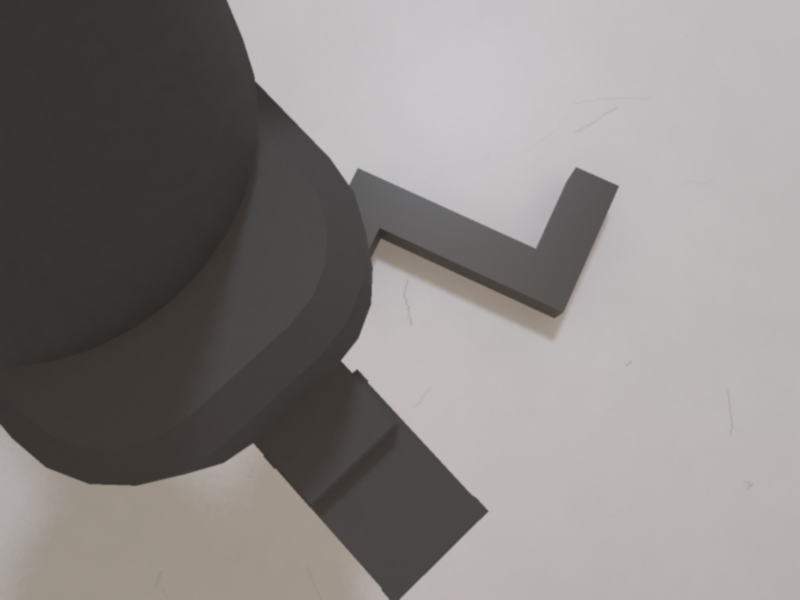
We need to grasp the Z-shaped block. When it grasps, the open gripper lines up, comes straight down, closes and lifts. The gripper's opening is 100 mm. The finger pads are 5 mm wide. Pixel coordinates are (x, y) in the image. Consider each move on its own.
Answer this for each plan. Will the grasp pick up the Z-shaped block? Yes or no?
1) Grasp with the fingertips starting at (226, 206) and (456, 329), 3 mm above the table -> Yes
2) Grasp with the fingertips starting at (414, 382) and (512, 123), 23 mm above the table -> No
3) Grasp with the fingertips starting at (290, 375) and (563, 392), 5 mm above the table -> No
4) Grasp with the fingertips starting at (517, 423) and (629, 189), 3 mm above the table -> No
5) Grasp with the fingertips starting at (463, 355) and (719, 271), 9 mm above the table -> No
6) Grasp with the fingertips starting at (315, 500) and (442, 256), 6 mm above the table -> No
